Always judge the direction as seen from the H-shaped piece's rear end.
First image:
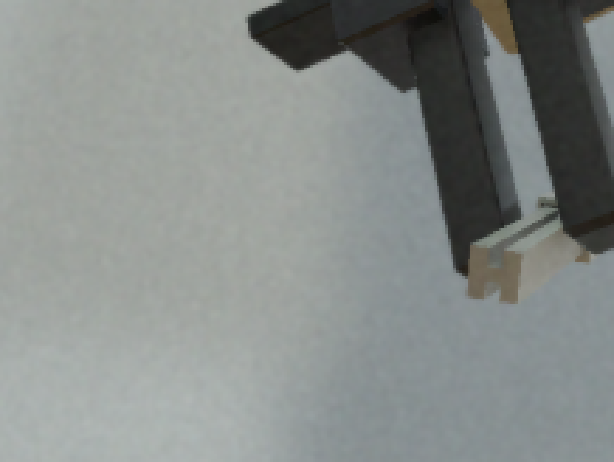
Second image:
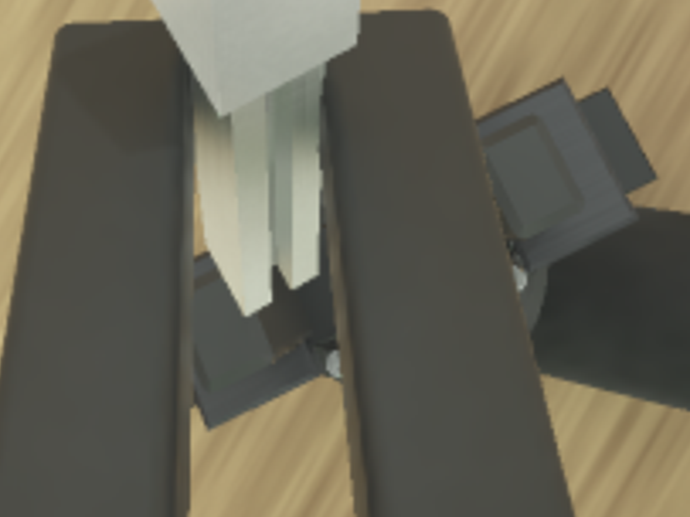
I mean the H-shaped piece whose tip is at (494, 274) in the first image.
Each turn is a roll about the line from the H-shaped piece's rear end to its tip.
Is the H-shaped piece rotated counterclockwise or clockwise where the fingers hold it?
Counterclockwise

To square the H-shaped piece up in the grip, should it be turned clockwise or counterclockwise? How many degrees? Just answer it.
Clockwise, 27.5 degrees

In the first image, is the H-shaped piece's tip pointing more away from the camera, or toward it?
Toward
